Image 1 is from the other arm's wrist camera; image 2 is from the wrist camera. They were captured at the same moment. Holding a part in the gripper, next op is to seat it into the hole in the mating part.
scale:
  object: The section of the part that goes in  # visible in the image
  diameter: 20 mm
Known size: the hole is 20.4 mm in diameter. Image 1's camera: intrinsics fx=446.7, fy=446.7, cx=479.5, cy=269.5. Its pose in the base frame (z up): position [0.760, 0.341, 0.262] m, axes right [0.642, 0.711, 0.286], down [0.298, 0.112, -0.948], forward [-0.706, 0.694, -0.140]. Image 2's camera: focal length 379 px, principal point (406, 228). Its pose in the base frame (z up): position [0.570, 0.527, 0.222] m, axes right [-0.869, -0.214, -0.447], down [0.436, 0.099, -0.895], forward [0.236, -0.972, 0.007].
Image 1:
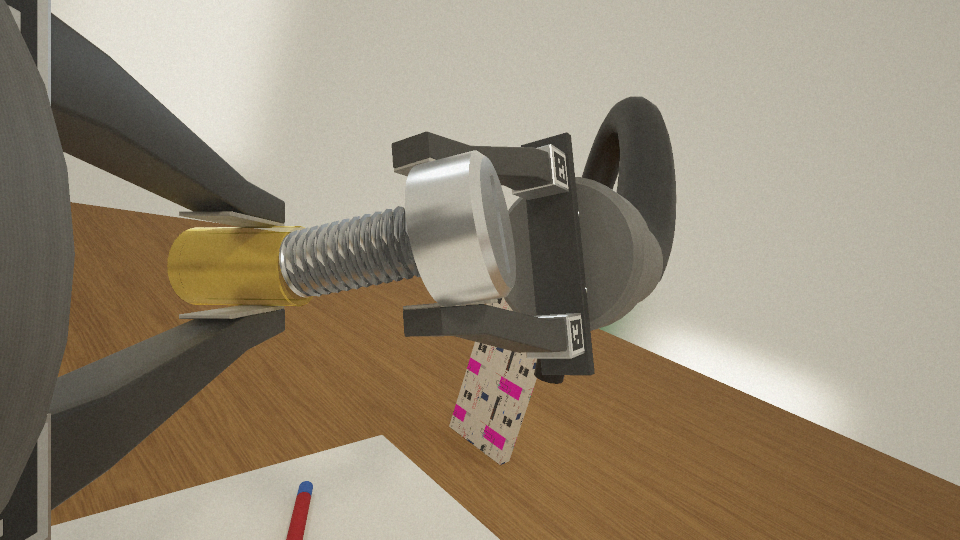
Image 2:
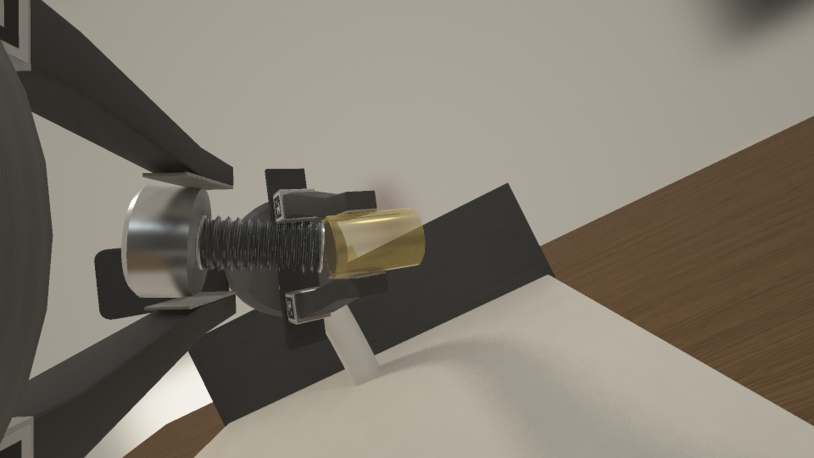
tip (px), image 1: (300, 264)
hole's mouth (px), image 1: (301, 266)
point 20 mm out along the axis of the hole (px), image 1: (365, 266)
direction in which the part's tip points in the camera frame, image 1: [-0.95, 0.18, 0.24]
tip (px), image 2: (322, 247)
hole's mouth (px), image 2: (329, 247)
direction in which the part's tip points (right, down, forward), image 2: [0.95, 0.06, 0.30]
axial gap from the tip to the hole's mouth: 2 mm
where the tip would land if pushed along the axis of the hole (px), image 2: (327, 247)
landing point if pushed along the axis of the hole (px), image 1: (294, 264)
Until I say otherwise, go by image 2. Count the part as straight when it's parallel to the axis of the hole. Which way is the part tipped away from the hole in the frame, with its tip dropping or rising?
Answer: dropping
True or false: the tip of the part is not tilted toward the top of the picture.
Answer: True
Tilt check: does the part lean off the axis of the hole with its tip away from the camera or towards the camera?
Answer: towards
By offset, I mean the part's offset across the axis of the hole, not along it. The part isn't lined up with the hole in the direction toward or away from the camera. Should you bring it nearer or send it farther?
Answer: Nearer
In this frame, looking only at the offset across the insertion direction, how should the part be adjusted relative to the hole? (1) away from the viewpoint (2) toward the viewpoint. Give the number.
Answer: 2
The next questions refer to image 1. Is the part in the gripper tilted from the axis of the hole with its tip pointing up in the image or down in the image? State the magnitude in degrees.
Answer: down, 10 degrees
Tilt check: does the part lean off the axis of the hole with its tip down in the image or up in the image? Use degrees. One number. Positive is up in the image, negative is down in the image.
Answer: -10
